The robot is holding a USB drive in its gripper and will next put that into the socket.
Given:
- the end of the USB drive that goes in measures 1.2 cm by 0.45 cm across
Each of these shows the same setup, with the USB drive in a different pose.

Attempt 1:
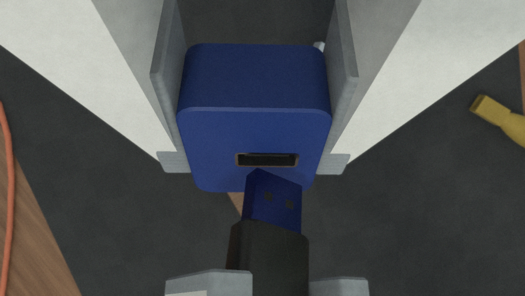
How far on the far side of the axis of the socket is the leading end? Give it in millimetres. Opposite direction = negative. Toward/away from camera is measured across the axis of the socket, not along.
+3
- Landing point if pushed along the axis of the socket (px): (274, 167)

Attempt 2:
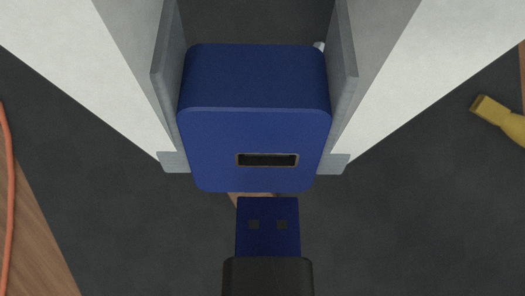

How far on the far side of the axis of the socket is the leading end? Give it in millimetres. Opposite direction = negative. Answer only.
0
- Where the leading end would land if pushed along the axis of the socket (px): (266, 160)

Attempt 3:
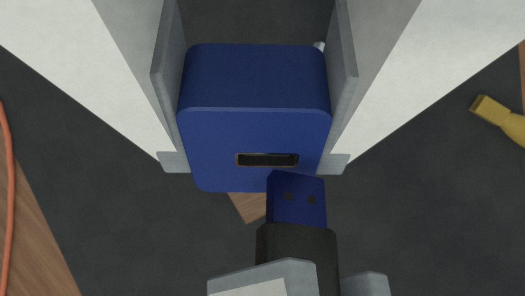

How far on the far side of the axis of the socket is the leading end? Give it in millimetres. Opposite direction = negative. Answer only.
+4
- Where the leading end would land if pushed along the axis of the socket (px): (294, 168)

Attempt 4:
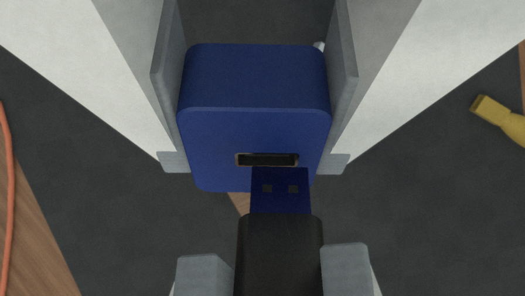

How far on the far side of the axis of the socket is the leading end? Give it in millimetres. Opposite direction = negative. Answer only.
+2
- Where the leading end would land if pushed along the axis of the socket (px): (279, 164)

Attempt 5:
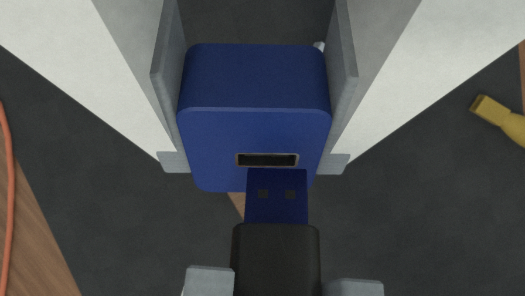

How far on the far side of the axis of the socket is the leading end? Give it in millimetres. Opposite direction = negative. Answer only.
-1
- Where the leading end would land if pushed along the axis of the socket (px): (276, 157)

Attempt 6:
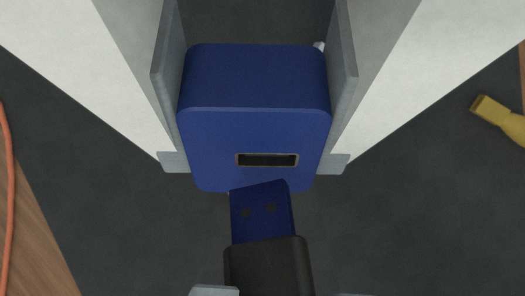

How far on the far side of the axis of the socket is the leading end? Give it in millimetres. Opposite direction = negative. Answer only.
+1
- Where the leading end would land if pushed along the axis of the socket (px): (259, 163)

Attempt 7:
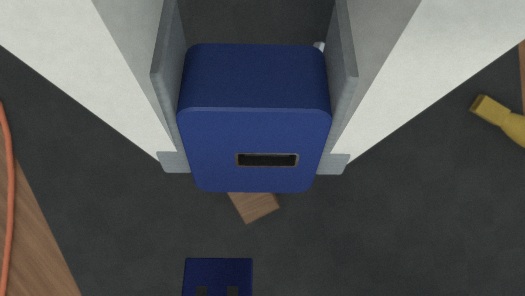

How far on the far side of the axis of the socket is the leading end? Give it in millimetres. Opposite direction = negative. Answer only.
0
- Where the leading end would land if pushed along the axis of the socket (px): (226, 158)

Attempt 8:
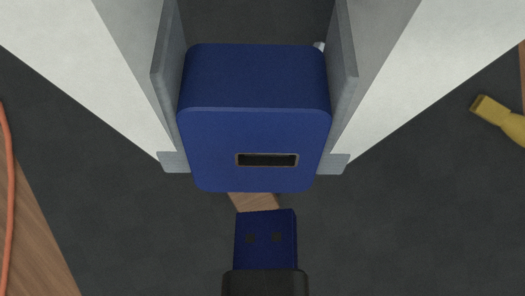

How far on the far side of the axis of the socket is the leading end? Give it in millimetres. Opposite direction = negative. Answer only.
+4
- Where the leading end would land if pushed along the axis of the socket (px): (266, 168)
